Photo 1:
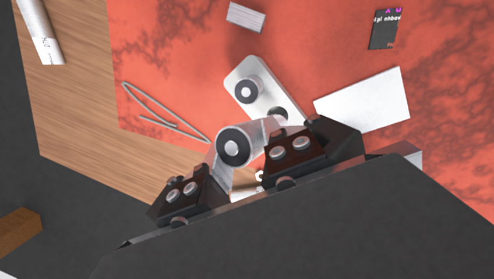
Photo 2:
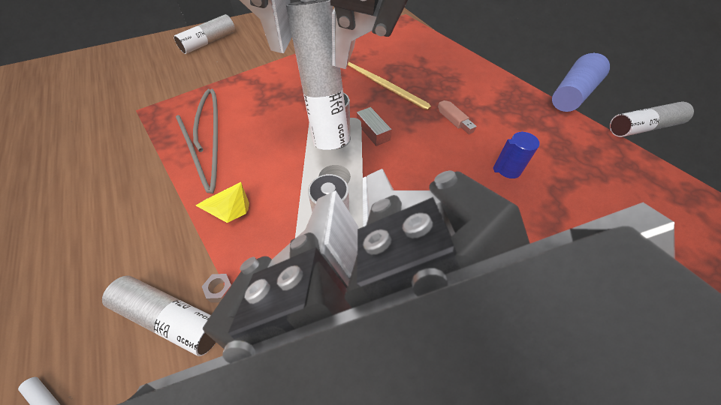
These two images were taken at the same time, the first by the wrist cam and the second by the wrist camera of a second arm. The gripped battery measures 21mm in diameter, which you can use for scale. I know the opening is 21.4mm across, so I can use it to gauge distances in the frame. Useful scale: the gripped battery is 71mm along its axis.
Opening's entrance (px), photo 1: x=277, y=116
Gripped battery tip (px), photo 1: x=276, y=127
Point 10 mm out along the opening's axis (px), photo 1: x=276, y=119
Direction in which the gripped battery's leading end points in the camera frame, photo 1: [0.44, -0.20, 0.88]
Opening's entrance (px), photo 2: x=334, y=176
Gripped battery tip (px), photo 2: x=331, y=141
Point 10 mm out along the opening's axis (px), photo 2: x=333, y=166
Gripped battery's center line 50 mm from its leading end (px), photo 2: x=316, y=49
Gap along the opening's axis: 0.032 m
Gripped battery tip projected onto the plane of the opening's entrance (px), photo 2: x=334, y=176
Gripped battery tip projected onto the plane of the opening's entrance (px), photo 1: x=277, y=116
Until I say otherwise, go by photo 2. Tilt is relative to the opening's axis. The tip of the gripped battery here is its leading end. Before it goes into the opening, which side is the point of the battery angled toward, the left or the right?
It's angled toward the right.
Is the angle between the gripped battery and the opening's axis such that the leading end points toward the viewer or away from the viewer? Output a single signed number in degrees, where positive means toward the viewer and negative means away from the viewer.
18
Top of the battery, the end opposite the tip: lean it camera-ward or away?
Camera-ward
